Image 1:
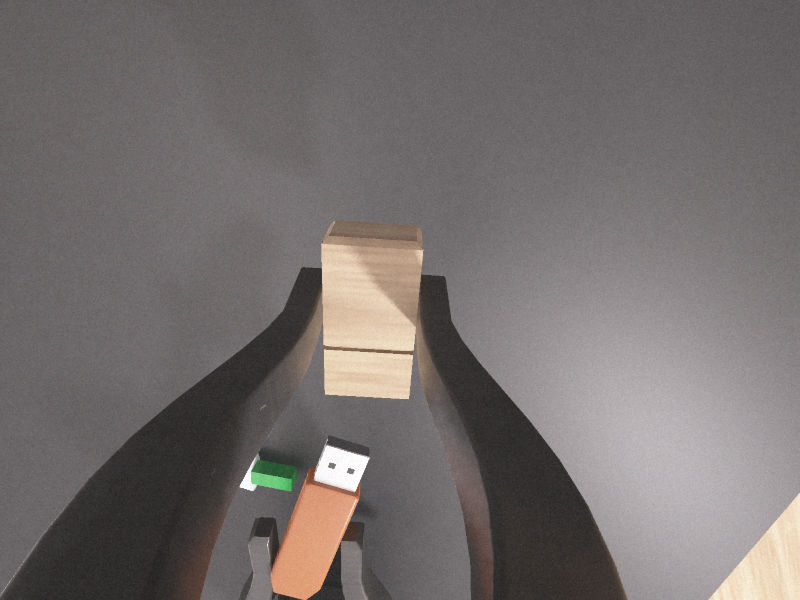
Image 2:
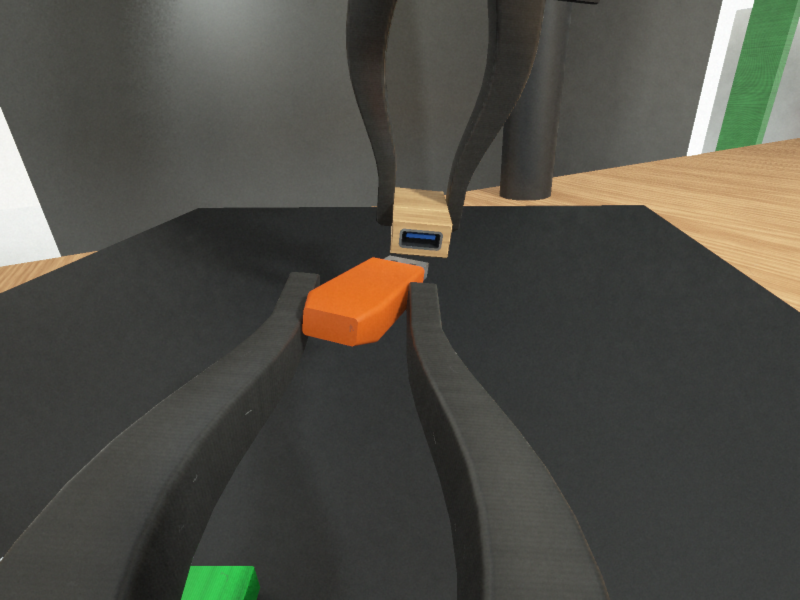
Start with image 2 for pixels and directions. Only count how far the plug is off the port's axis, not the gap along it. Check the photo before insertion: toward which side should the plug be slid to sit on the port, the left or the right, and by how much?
The right, 4.5 mm
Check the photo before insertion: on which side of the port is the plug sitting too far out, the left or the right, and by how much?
The left, 4.5 mm
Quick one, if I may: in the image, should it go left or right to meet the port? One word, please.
right
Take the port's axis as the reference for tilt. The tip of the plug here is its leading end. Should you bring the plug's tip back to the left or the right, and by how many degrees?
The left, 15°
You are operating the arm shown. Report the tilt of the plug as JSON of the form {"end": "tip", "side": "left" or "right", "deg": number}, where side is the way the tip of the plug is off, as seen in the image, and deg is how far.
{"end": "tip", "side": "right", "deg": 15}
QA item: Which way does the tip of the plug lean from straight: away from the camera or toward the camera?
The tip leans 15° away from the camera.
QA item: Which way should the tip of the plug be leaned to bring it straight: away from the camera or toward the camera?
The tip should be leaned 15° toward the camera.
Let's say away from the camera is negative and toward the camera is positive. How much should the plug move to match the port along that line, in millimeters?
-1.2 mm
